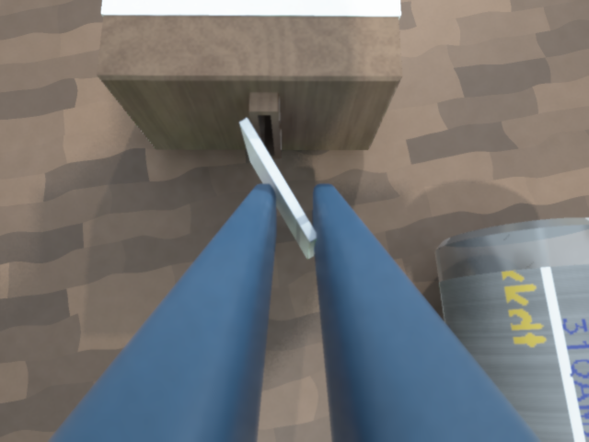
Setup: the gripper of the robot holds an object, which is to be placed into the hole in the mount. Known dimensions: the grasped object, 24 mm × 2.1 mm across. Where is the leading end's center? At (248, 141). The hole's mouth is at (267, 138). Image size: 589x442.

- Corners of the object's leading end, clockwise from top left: (238, 121), (247, 117), (256, 157), (249, 161)
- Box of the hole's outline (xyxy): [257, 115, 274, 156]
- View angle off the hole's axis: 66.2°
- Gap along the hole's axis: 1 mm
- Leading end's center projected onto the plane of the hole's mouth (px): (248, 138)
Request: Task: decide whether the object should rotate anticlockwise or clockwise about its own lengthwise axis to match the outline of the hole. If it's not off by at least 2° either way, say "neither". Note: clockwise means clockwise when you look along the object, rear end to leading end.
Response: neither
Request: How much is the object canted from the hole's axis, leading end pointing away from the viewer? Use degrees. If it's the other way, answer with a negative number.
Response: 3.8
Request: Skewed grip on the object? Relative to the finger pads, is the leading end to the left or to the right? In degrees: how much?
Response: 29.8° left
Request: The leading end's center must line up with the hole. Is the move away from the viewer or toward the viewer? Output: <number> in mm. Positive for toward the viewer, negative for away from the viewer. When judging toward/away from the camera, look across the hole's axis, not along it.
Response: 1
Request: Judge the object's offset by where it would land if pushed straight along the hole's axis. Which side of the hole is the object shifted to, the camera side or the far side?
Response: The far side, 1 mm.
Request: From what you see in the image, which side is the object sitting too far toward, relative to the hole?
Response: The left
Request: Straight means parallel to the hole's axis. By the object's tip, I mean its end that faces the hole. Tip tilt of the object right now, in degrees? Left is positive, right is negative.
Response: +29.6°
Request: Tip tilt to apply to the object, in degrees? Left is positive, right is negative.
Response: -29.6°
